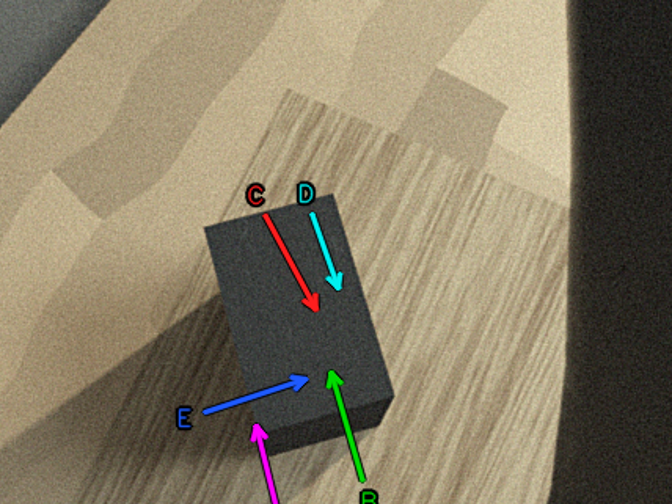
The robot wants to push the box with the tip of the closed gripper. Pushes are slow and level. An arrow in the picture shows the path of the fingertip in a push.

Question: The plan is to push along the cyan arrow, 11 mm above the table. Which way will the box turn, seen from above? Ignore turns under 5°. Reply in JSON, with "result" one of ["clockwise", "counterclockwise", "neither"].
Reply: {"result": "clockwise"}
